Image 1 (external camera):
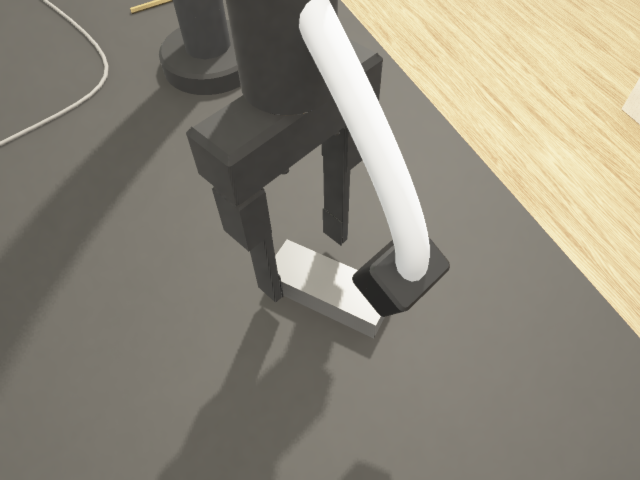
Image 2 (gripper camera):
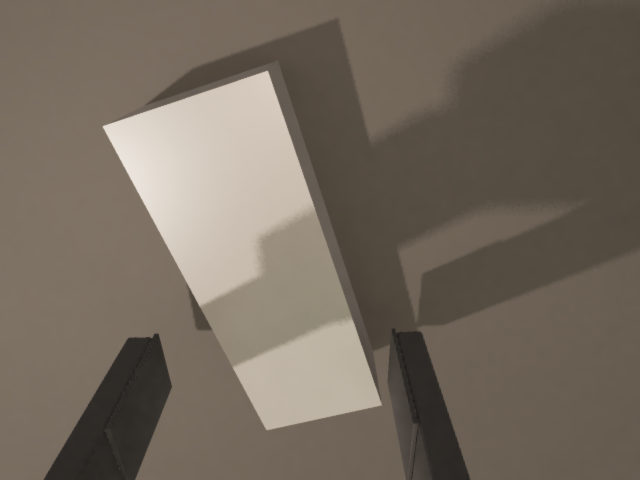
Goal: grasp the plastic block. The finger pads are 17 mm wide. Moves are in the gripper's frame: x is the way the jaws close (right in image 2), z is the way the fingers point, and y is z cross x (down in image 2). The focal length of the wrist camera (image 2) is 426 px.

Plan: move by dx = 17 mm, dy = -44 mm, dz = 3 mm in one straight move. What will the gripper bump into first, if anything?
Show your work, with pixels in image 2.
Path of the gripper's tip: [277, 358] to [350, 172]
Height above the table: 15 mm to 12 mm
After 24 mm, a finger hits the plastic block at [173, 256].
Answer: The plastic block
